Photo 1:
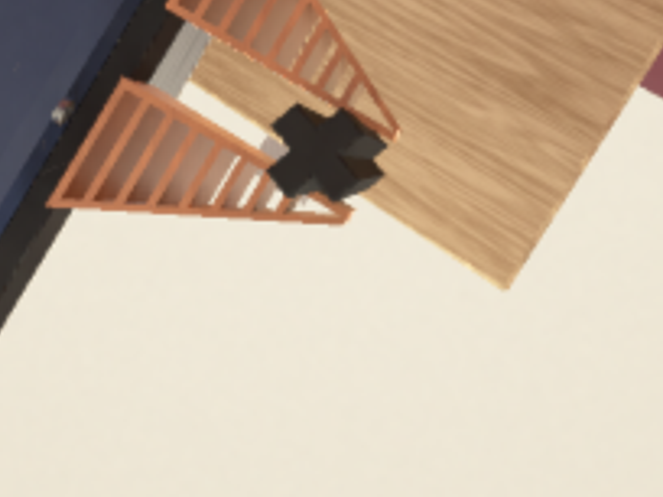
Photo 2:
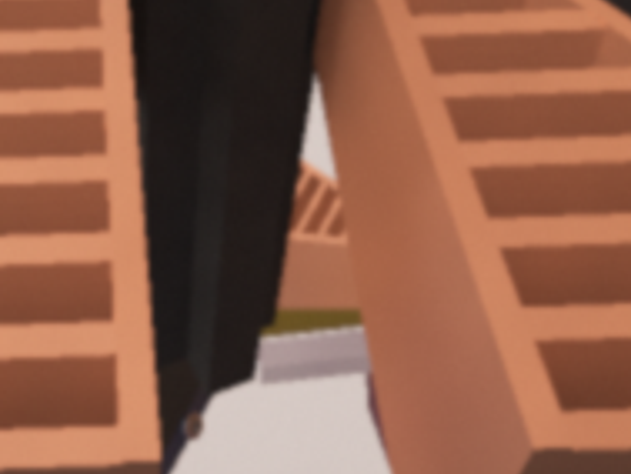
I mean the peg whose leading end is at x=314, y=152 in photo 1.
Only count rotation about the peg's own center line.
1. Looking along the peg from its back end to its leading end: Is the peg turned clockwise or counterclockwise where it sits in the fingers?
Counterclockwise
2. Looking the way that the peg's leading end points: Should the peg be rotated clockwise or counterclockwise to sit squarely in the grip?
Clockwise
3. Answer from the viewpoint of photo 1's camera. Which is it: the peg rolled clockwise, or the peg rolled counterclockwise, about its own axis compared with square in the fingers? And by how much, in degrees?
Clockwise, 19.8°
